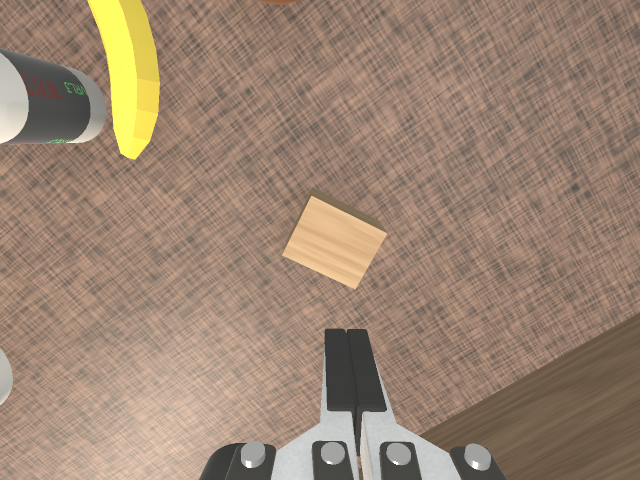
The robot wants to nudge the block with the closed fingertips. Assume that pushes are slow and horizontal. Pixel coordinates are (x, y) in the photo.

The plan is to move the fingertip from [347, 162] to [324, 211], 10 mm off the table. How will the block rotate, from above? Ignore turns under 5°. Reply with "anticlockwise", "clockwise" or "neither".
anticlockwise
